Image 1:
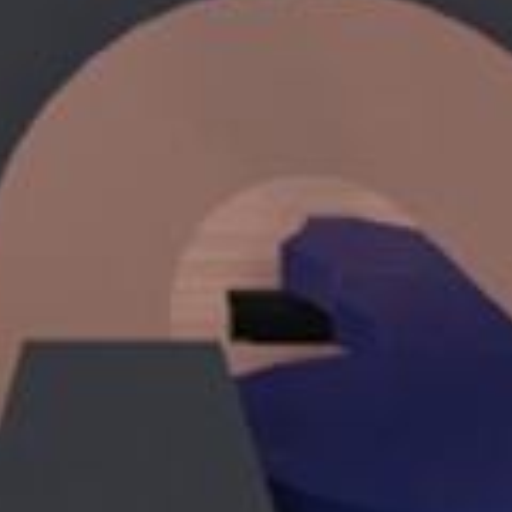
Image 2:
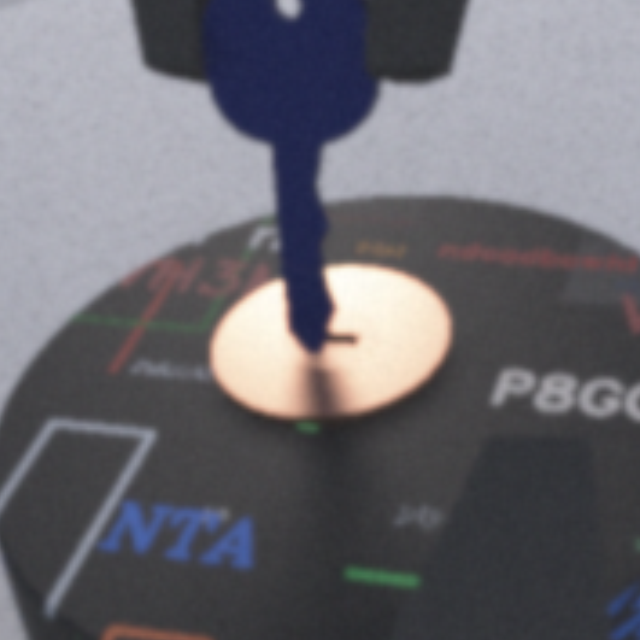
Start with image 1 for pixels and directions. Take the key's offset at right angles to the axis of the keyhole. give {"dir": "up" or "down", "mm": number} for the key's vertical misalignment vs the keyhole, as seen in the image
{"dir": "up", "mm": 3.6}
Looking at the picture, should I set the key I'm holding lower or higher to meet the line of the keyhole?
lower
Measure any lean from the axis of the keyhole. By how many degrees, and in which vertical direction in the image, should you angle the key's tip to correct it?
19° down
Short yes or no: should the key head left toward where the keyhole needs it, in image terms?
Yes
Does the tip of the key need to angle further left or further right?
Further right
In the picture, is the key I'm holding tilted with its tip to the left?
Yes
